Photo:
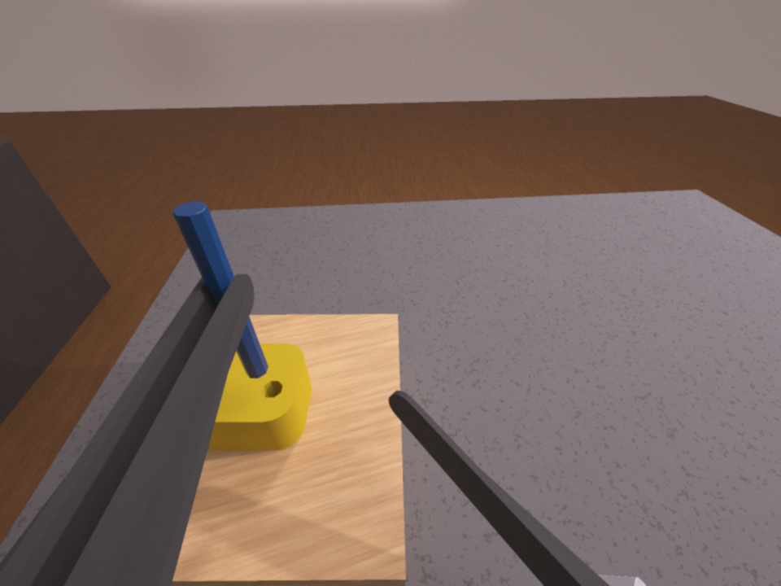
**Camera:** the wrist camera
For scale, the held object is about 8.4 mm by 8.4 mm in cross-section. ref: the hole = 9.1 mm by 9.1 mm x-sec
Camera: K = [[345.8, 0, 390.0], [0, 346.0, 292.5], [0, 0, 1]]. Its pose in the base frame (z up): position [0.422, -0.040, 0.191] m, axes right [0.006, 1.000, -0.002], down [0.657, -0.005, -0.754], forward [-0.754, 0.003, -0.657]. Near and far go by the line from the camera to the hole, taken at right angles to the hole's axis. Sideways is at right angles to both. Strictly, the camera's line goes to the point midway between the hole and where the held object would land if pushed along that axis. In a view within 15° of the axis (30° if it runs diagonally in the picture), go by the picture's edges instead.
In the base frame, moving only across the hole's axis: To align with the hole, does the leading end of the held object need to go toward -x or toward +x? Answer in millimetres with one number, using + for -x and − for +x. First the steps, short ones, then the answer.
Move to the right ≈ 2.7 mm, along [-0.52, 0.85, 0.00]
Move away from the viewer ≈ 4.1 mm, along [-0.85, -0.52, 0.00]
x: 2.7 × -0.52 + 4.1 × -0.85 = -4.9 mm
Answer: 4.9
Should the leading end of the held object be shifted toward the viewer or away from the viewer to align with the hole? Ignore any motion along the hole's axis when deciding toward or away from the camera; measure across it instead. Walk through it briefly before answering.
Tip at [257, 370], hole at [272, 389]
Gap along the axis ≈ 21.5 mm
Pushed straight in, it lands at [269, 398]
Its miss has a component of 7.1 px toward the viewer
Scale that way ≈ 1.72 px/mm
Offset = 7.1 / 1.72 = 4.1 mm
Answer: away
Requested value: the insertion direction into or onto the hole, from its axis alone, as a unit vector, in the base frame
[0.00, 0.00, -1.00]
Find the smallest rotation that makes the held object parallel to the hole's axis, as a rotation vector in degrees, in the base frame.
[0, 0, 0]
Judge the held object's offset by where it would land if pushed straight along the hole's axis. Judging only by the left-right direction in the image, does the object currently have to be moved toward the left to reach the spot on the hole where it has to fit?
No
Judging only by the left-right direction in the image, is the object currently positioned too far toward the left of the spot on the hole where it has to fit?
Yes
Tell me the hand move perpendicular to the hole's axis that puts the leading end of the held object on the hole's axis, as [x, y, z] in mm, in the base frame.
[-4.9, 0.1, 0.0]
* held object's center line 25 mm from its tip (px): [240, 329]
